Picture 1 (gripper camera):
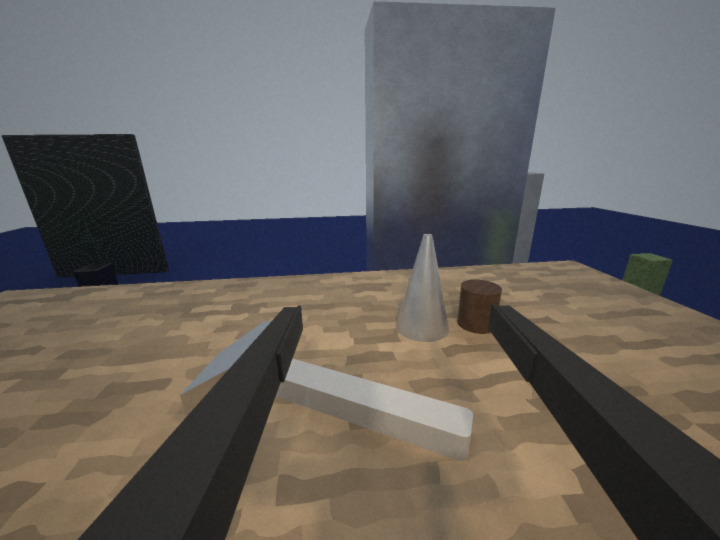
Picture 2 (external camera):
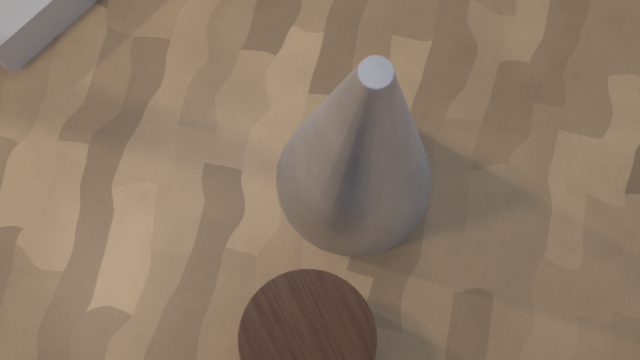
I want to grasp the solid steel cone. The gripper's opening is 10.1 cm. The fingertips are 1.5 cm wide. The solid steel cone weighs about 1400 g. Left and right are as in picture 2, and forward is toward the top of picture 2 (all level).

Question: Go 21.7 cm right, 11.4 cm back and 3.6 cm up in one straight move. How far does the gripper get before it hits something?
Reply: All the way
